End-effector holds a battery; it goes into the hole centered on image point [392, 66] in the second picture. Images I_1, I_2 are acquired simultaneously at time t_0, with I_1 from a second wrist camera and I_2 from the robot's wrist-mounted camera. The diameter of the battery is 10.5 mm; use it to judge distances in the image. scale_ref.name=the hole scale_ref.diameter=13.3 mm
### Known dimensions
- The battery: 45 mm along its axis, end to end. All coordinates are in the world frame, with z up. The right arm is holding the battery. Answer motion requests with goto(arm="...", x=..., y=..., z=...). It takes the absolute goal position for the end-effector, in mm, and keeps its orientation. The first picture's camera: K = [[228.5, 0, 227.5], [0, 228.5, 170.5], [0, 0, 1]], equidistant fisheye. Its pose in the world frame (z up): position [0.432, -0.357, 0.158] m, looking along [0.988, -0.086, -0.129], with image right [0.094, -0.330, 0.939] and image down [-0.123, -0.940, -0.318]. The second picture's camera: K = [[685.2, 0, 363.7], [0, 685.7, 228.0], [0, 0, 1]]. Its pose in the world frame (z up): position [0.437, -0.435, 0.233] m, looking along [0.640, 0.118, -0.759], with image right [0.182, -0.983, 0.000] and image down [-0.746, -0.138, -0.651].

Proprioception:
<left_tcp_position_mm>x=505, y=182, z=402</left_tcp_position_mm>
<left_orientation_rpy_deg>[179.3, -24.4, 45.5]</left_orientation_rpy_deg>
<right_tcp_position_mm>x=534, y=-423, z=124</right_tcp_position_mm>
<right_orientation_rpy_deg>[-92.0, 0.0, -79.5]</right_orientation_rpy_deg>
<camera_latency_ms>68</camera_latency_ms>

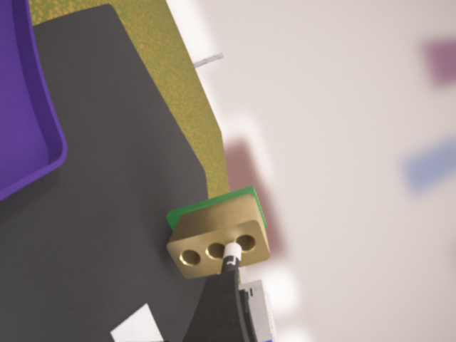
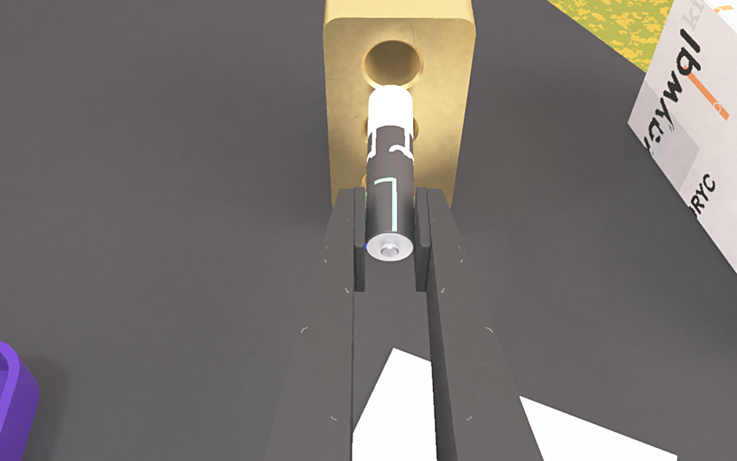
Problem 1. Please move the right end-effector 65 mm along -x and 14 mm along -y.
goto(arm="right", x=469, y=-437, z=124)

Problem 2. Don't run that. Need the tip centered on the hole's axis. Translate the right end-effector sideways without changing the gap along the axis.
goto(arm="right", x=534, y=-423, z=132)
